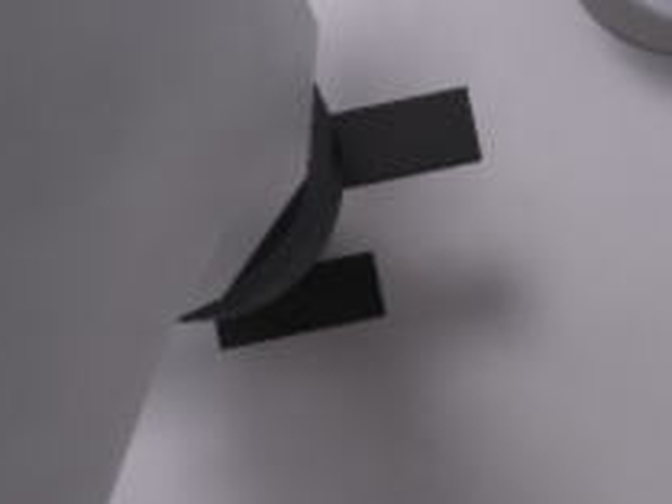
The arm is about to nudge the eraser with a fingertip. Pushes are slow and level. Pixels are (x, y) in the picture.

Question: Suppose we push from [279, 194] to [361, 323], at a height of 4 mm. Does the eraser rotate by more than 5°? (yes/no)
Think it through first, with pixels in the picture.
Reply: In the picture, it goes mostly down.
The center of mass is at [298, 300].
The push's line passes right of the center of mass.
Pushing down, right of the center of mass, turns it clockwise.
Answer: yes
